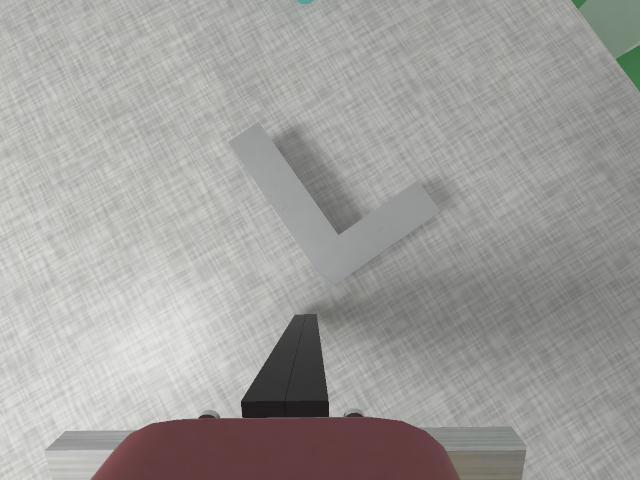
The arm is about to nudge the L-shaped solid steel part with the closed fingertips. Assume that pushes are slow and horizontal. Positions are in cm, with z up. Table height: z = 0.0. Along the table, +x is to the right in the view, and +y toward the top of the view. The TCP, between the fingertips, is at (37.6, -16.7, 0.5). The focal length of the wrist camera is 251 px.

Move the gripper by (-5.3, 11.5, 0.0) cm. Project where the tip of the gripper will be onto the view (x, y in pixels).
(220, 125)

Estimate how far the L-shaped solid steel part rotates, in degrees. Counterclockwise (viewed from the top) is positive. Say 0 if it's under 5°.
0
